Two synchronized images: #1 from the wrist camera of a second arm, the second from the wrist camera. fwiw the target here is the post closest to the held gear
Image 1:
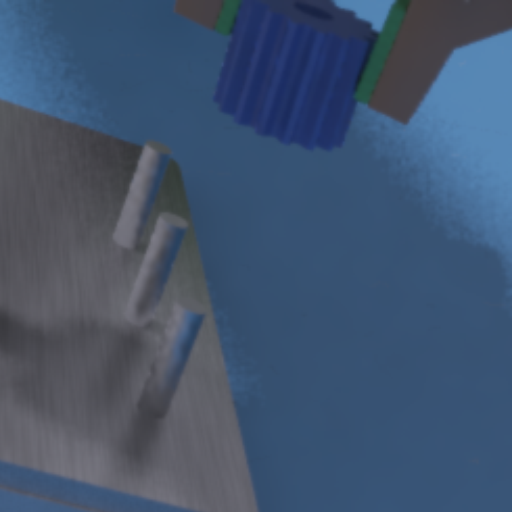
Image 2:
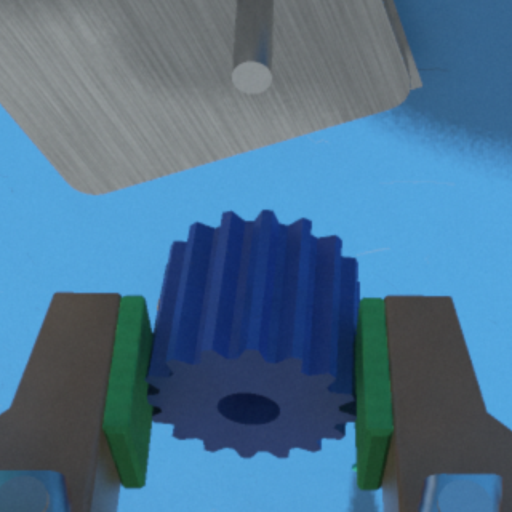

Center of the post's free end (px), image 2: (251, 78)
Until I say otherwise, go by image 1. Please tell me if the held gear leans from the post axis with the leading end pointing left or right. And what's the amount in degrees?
Right, 4°
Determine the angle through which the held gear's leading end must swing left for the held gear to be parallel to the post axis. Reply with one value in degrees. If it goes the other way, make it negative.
4
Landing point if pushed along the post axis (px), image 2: (269, 76)
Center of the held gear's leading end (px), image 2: (263, 275)
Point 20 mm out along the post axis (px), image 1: (231, 201)
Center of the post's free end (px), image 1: (191, 305)
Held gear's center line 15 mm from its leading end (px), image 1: (307, 29)
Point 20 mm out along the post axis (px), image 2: (247, 180)
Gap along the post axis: 36 mm
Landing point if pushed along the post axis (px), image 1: (204, 310)
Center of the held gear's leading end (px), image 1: (278, 120)
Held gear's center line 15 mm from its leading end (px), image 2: (251, 385)
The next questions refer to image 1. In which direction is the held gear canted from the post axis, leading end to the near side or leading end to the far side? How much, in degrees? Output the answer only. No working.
0°
